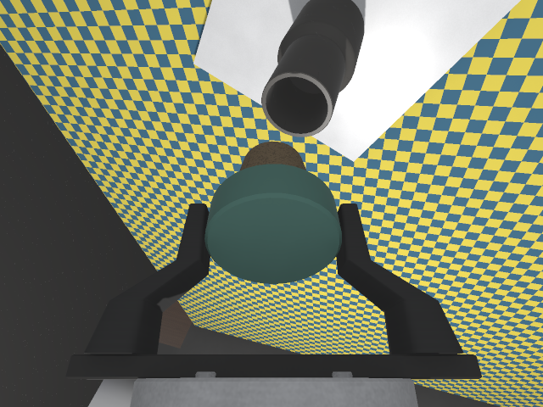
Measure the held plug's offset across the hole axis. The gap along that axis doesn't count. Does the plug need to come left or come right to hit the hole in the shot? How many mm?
Left, 1 mm
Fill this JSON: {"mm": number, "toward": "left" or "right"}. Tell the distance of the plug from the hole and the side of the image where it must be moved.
{"mm": 1, "toward": "left"}
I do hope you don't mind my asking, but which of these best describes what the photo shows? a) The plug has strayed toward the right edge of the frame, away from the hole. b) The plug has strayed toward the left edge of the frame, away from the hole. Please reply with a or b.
a
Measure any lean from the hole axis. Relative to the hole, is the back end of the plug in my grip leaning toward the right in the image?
Yes
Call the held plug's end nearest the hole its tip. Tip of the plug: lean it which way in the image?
Right
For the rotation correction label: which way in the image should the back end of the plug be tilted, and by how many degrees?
Left, 14°
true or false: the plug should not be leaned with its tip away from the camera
true
